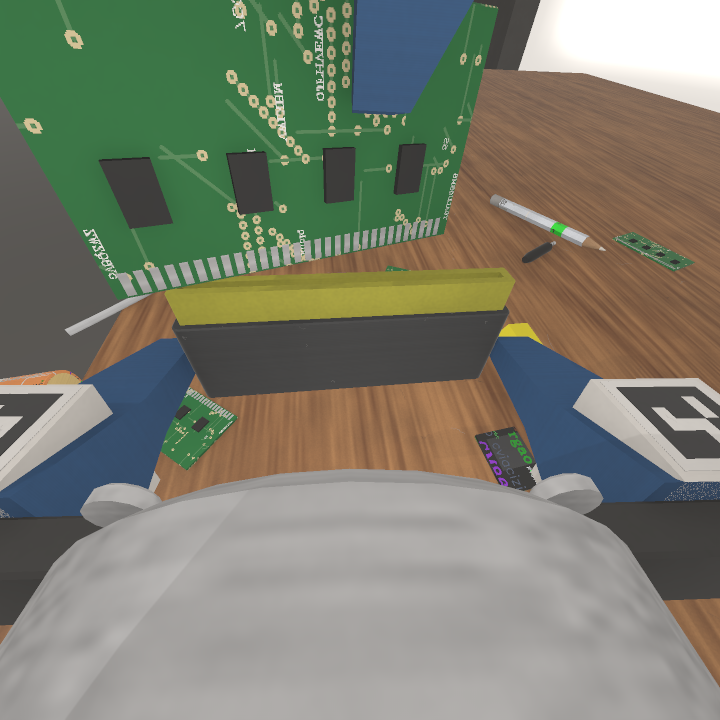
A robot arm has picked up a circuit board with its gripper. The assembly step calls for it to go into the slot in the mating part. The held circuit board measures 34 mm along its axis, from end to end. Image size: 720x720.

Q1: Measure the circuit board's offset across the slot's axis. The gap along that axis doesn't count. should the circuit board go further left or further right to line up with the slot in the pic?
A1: further right
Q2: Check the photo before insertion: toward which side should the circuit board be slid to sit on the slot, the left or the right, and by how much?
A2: The right, 7 mm
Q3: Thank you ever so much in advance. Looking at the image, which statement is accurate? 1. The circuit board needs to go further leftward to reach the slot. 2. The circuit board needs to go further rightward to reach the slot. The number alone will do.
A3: 2
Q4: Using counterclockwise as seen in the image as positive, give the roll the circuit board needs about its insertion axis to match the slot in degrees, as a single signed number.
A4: -23
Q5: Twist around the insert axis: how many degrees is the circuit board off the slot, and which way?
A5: 23°, counterclockwise
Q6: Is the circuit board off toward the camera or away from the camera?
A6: away from the camera
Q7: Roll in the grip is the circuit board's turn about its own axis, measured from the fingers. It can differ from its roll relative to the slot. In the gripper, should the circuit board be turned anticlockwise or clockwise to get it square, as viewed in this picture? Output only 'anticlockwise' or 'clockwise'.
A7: clockwise
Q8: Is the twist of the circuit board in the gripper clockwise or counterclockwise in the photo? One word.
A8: counterclockwise
